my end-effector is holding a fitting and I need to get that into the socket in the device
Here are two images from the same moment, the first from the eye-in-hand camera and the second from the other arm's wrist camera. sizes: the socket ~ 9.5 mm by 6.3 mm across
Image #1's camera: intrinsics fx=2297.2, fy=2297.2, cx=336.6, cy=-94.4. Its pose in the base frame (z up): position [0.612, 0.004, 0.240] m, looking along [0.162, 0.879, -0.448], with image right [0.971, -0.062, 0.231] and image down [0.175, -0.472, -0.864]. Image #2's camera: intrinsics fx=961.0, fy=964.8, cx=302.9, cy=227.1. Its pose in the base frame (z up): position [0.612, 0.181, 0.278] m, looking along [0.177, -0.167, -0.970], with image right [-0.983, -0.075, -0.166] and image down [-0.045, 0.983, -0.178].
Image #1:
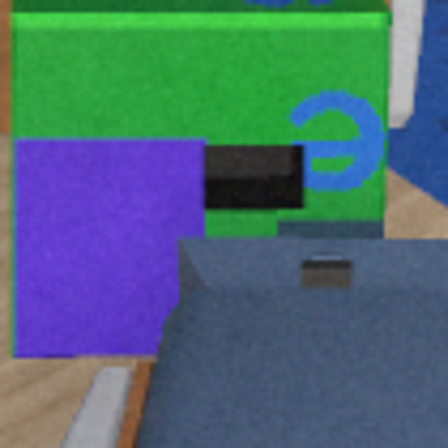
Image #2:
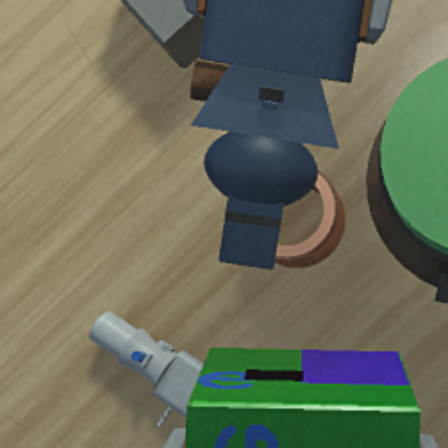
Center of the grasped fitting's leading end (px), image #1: (330, 250)
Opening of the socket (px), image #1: (254, 178)
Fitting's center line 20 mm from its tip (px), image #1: (327, 336)
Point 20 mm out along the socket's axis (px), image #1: (276, 251)
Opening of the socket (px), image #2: (274, 375)
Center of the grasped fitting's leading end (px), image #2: (246, 263)
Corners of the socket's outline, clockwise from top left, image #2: (246, 369), (303, 370), (302, 381), (243, 380)
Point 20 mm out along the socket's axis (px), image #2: (276, 254)
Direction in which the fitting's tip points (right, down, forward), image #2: [-0.16, 0.98, 0.14]
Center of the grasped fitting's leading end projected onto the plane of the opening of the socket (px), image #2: (245, 373)
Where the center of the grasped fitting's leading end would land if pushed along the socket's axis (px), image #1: (305, 183)

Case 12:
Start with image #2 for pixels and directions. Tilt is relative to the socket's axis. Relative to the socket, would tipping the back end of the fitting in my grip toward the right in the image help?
No

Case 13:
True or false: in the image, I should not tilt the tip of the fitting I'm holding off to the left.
True

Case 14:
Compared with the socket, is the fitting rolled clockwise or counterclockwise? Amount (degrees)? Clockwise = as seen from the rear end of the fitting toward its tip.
Counterclockwise, 1°

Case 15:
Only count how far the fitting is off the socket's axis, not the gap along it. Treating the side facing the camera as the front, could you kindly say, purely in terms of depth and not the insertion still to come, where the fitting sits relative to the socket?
Behind it

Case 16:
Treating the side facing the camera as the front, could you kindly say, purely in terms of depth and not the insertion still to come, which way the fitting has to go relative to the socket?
Toward the front

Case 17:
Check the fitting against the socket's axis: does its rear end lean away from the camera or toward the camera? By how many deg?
Toward, 1°

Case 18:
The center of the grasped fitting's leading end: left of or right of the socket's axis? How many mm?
Left, 4.8 mm

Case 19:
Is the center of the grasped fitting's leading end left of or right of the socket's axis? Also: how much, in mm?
Left, 4.8 mm

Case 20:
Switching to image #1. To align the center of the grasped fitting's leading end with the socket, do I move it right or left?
Left

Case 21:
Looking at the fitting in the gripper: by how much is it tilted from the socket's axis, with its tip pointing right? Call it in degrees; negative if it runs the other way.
7
